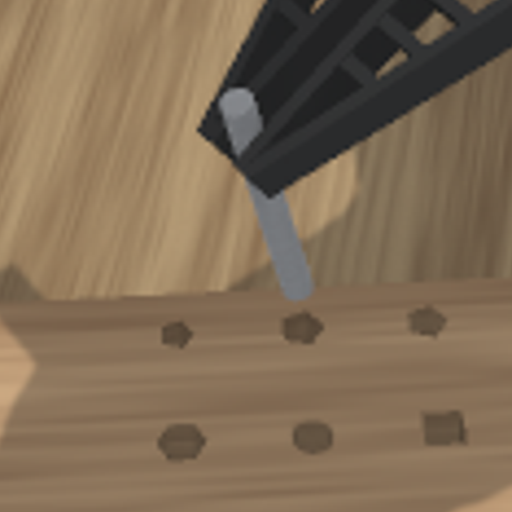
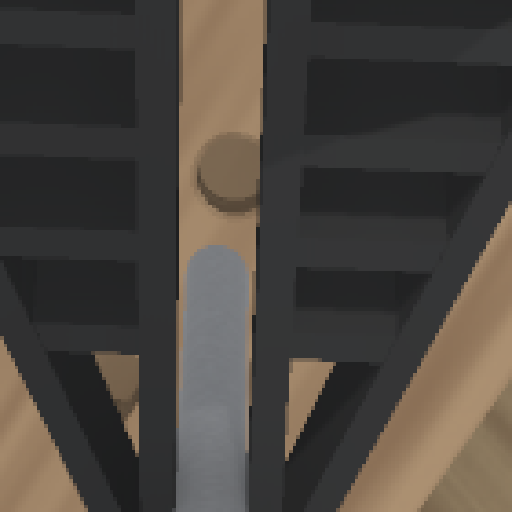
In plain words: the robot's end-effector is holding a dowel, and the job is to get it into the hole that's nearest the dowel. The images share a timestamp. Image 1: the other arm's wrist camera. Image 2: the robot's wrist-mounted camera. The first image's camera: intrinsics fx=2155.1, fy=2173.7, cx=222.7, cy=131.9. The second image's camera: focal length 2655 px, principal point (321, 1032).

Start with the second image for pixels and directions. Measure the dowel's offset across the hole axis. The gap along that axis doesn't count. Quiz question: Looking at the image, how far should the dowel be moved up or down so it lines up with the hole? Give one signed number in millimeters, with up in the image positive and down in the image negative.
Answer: +2.2 mm

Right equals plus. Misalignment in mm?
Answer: -1.4 mm

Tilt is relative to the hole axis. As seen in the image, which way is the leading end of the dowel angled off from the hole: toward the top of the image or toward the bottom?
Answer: top

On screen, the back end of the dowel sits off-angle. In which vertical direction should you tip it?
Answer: Up
